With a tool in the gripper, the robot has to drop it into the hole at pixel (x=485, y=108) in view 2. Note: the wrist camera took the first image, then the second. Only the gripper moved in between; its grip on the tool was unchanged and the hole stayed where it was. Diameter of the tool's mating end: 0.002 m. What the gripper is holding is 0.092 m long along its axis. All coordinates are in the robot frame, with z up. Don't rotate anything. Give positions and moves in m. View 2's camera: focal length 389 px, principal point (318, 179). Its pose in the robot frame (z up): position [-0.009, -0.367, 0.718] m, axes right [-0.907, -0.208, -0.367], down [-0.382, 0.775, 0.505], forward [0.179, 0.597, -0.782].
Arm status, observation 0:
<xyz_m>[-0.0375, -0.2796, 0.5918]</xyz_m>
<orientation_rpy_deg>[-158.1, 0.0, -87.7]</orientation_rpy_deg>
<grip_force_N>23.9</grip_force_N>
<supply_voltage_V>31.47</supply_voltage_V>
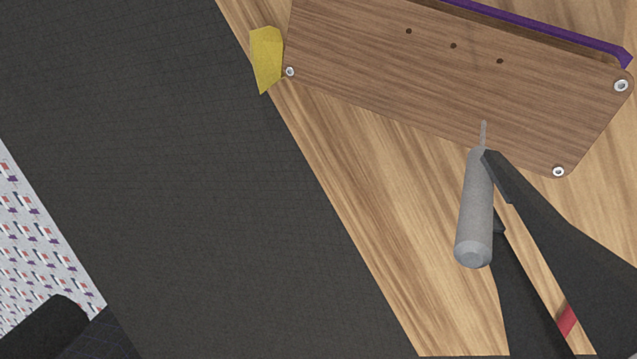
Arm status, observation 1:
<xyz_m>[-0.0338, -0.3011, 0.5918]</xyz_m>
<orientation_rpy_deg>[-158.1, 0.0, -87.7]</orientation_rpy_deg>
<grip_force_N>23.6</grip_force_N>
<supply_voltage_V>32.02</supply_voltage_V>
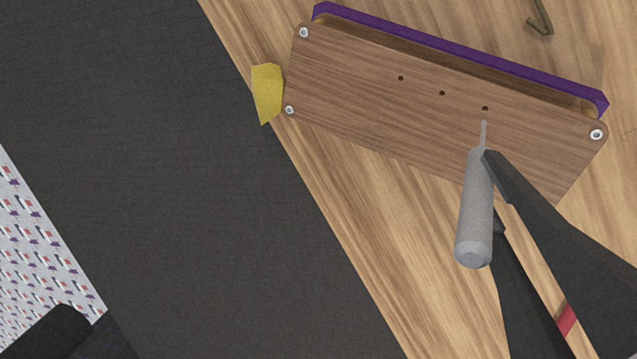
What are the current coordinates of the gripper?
[-0.0338, -0.3011, 0.5918]
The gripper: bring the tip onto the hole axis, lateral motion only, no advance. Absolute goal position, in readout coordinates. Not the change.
[-0.0338, -0.3011, 0.5918]
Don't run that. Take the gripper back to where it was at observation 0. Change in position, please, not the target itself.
[-0.0037, 0.0215, 0.0000]
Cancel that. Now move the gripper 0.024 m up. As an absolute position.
[-0.0338, -0.3011, 0.6158]
